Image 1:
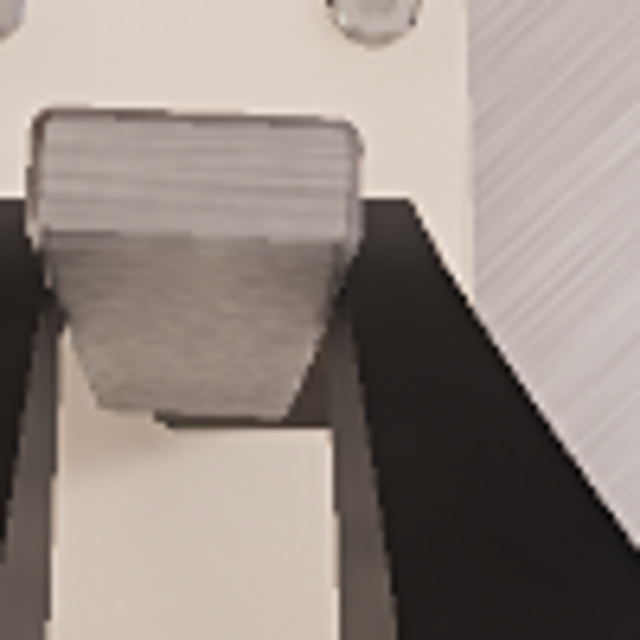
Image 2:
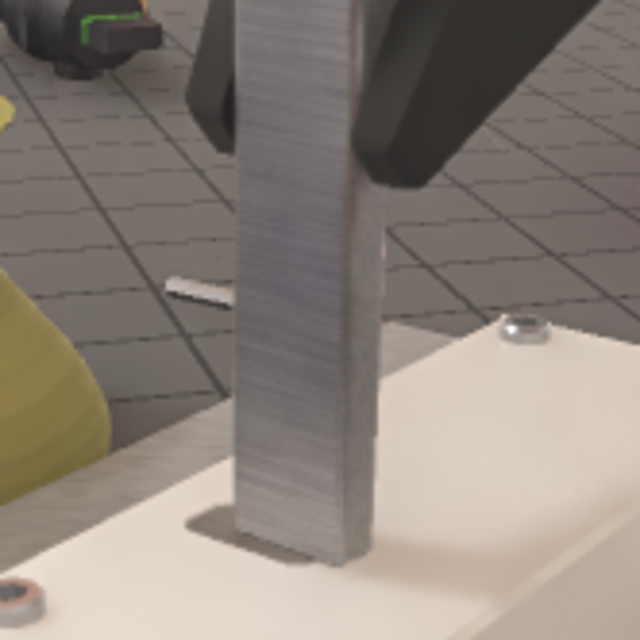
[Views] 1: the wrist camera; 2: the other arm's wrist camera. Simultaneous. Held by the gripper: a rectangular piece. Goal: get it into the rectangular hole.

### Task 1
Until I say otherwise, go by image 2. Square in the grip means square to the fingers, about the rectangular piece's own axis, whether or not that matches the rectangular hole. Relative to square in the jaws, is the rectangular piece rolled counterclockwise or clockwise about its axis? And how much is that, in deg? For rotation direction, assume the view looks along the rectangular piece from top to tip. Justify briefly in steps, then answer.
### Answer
Across its tip, its midline runs from (253, 524) to (352, 560)
Square in the fingers, that would run from (251, 525) to (354, 559)
So it's rolled about 2° clockwise
Answer: clockwise, 2 degrees
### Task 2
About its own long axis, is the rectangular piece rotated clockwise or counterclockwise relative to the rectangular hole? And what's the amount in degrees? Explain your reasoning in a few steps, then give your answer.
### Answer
Across its tip, its midline runs from (253, 524) to (352, 560)
Matched to the rectangular hole, that would run from (251, 525) to (354, 559)
So it's rolled about 2° clockwise
Answer: clockwise, 2 degrees
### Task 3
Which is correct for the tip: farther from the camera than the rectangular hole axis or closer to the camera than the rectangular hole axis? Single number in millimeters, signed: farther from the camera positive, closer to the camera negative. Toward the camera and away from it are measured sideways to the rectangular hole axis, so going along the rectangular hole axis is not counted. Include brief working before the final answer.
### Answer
Tip at (302, 542), rectangular hole at (262, 532)
Gap along the axis ≈ 0.2 mm
Pushed straight in, it lands at (302, 544)
Its miss has a component of 12.1 px closer to the camera
Scale that way ≈ 5.56 px/mm
Offset = 12.1 / 5.56 = 2.2 mm
Answer: -2.2
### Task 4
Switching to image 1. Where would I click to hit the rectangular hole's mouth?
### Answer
(261, 371)
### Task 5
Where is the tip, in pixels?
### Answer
(194, 373)
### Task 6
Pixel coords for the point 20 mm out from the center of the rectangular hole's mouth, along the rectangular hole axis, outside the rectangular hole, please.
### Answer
(274, 308)
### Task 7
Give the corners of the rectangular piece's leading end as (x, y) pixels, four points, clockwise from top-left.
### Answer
(106, 335), (285, 343), (282, 410), (102, 402)
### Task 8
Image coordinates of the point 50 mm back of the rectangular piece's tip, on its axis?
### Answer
(194, 193)
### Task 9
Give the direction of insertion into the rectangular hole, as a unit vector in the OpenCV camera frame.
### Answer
[0.00, 0.25, 0.97]
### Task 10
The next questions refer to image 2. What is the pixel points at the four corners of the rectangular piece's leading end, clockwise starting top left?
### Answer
(238, 532), (268, 517), (367, 552), (337, 568)
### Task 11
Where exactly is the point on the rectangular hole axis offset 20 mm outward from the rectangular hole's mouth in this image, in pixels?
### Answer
(261, 292)
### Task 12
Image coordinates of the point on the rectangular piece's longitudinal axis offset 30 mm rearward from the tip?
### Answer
(310, 161)
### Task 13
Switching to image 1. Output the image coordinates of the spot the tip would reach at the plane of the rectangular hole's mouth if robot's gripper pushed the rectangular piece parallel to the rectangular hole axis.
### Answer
(194, 373)
